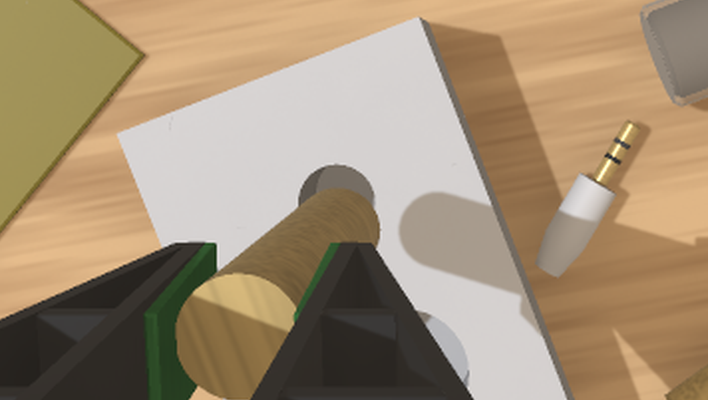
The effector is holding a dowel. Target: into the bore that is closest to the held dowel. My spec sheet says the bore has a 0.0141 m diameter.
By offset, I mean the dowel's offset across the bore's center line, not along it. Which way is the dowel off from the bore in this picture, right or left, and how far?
Right, 3.8 mm
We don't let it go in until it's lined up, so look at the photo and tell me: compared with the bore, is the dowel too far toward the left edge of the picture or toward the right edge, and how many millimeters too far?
Toward the right edge, 3.8 mm
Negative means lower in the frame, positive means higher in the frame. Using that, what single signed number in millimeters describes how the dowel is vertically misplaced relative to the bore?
-1.6 mm
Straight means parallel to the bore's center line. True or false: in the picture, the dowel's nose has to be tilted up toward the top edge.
False
